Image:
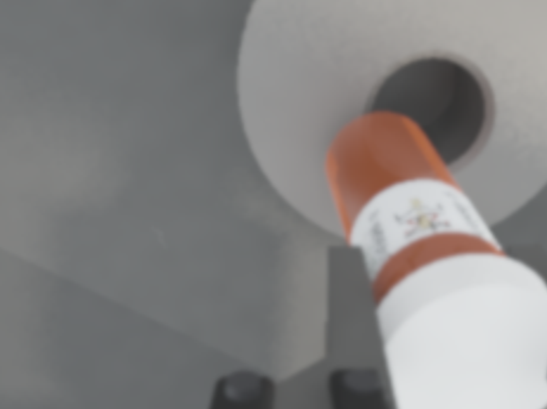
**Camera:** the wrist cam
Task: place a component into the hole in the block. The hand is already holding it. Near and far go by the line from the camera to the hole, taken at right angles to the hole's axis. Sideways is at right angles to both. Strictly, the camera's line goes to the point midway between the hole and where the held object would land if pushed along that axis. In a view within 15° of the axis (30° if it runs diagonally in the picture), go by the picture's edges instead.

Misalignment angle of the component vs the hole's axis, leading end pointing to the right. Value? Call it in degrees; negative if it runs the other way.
-2
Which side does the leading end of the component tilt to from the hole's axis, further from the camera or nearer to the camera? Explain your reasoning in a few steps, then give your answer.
If it were straight, the component would be seen about 20° from end-on
It's seen about 26° from end-on
Its back end leans 26 - 20 = 6° further from the camera, so its leading end points nearer to the camera
Answer: Nearer
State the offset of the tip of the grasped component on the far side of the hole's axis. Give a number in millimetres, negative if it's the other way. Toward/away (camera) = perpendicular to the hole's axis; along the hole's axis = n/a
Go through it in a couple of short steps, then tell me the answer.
Leading end at (376, 161), hole at (429, 118)
Gap along the axis ≈ 1.4 mm
Pushed straight in, it lands at (375, 159)
Its miss has a component of 11.8 px further from the camera
Scale that way ≈ 3.82 px/mm
Offset = 11.8 / 3.82 = 3.1 mm
Answer: 3.1
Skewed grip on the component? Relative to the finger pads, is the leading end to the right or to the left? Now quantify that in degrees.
Left, 4 degrees
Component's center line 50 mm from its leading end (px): (425, 263)
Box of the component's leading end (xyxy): [330, 116, 422, 202]
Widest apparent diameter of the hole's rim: 121 px
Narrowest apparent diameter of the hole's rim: 110 px
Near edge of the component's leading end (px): (356, 122)
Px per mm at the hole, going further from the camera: 3.9
